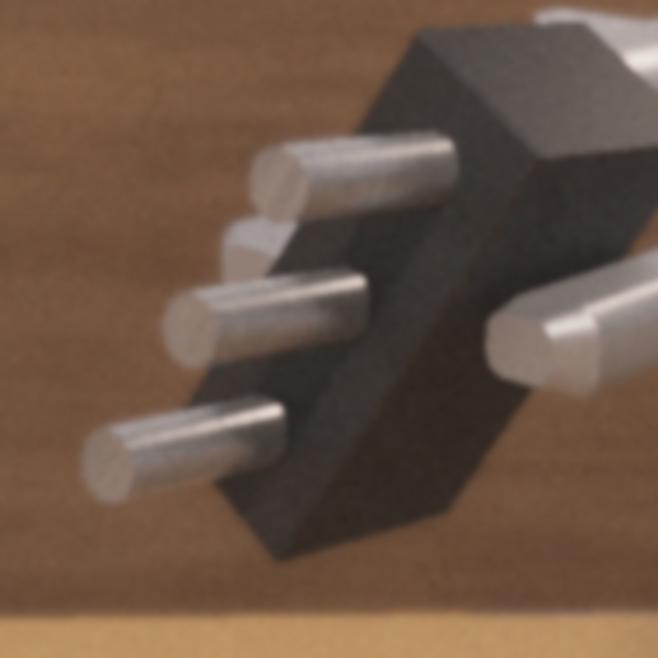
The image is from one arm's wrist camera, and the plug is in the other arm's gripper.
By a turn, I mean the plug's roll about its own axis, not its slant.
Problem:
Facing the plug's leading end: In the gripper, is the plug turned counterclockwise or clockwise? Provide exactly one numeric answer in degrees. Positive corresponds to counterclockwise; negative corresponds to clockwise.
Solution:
-32

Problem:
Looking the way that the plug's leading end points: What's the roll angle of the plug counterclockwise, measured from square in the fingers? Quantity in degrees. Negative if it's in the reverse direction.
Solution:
+32

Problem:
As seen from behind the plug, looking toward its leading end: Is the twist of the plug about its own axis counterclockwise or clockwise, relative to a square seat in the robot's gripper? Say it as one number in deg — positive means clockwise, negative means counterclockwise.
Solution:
-32

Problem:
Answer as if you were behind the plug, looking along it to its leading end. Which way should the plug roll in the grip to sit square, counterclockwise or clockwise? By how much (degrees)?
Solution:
clockwise, 32 deg
